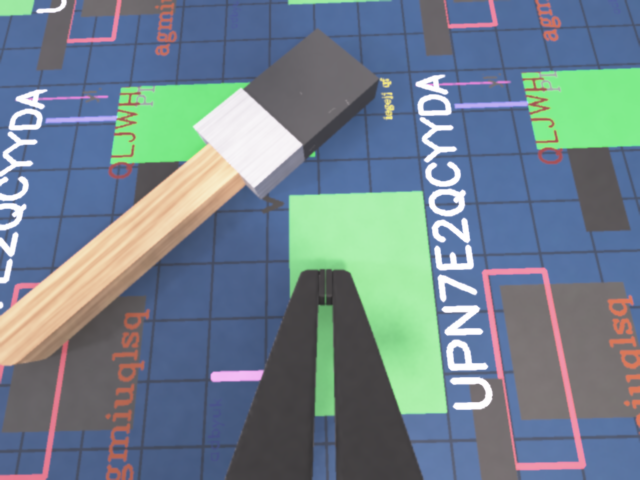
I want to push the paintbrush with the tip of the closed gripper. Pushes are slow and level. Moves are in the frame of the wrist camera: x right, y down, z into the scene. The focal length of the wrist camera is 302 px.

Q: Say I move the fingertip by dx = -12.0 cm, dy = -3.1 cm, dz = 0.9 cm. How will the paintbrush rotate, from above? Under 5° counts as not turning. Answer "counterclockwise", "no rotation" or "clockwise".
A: clockwise

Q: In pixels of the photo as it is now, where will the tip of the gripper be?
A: (37, 196)

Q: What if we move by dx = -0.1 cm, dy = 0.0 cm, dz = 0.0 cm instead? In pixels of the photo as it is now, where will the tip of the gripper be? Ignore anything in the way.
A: (322, 273)
